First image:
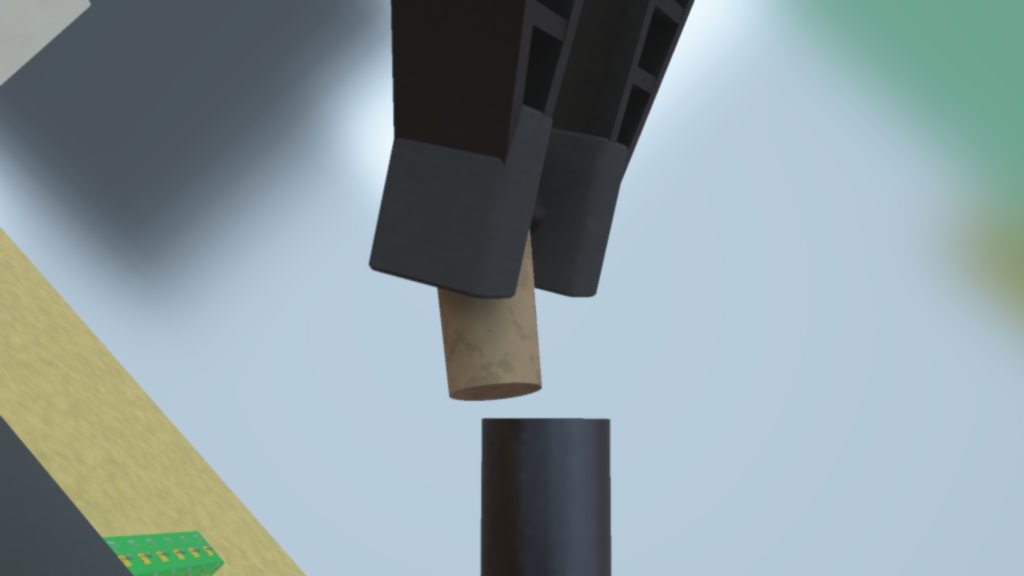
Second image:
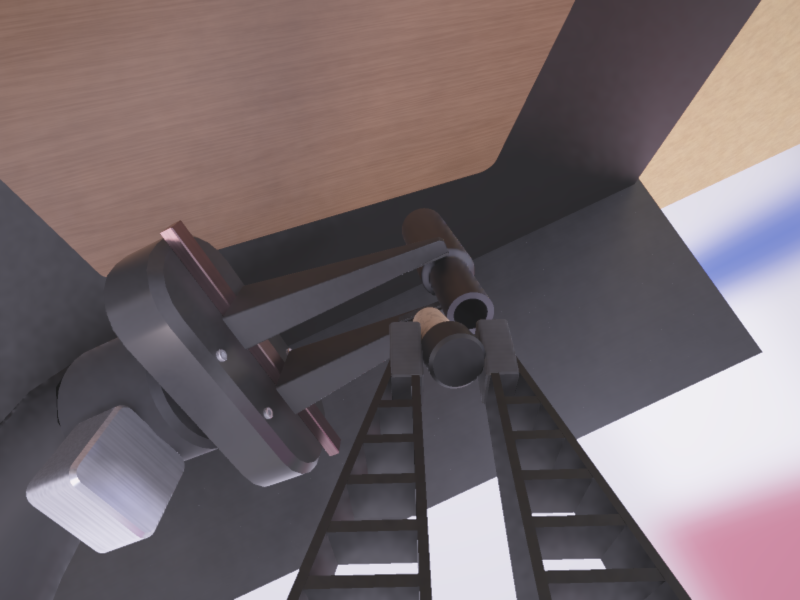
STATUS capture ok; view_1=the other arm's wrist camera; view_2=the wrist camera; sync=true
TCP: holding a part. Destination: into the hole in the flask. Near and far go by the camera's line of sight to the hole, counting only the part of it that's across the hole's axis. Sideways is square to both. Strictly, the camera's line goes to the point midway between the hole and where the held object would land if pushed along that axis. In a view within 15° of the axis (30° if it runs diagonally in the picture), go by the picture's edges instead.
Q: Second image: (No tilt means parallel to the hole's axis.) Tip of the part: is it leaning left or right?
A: Left.
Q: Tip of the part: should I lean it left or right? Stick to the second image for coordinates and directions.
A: Right.
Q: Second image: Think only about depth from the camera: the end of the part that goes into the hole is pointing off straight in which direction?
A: Away from the camera
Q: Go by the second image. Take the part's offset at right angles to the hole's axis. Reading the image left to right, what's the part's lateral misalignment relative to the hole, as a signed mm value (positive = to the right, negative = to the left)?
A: -14.6 mm
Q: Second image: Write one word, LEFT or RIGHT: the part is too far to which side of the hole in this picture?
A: LEFT
